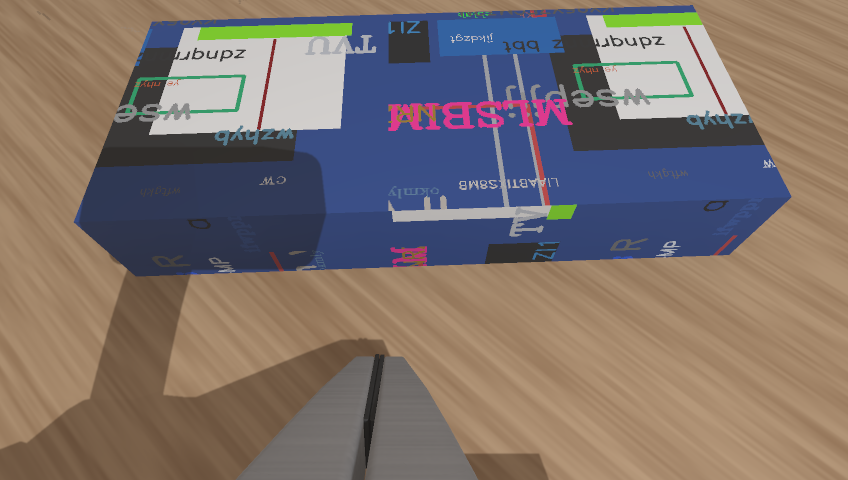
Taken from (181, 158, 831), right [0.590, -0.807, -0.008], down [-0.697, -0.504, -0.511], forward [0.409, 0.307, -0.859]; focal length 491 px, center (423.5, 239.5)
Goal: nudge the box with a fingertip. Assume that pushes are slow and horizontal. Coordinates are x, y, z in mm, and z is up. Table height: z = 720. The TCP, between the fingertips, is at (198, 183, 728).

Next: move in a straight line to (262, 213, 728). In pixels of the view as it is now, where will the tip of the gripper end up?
(438, 129)

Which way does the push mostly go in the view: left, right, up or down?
up

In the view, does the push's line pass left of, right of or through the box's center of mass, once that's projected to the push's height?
Through it

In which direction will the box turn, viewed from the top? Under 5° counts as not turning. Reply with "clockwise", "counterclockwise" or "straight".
straight
